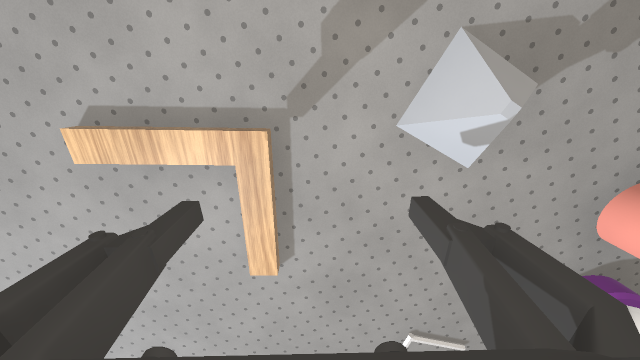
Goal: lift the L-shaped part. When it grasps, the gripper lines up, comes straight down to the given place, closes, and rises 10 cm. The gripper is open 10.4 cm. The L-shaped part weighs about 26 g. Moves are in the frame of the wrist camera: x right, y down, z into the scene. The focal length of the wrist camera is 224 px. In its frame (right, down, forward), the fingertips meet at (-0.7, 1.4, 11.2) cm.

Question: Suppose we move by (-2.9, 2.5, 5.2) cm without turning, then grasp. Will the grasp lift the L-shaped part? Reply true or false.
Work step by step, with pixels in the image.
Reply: Open fingertips: (198, 235) and (341, 232)
Their height above the table: 0.3 cm
Way in: clear.
The fingers overlap it by 0.8 cm from their tips.
Width at the pads: 2.0 cm
Once gripped, the pads press on it head-on.
Weight: about 26 g
Center of mass: (214, 181), 5.0 cm horizontally from the middle of where it's gripped
The pads can hold that.
Answer: true

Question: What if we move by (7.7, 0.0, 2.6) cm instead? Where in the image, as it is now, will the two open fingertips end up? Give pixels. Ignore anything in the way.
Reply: (349, 205) and (518, 201)

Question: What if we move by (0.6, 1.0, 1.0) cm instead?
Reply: (221, 226) and (412, 222)

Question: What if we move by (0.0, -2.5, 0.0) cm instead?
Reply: (201, 160) and (409, 156)

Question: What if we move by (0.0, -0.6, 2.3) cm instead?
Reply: (221, 196) and (394, 192)

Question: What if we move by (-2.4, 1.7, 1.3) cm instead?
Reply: (171, 237) and (357, 233)

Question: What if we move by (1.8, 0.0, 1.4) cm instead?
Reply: (246, 207) and (431, 203)

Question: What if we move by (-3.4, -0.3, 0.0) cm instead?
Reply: (132, 204) and (341, 200)
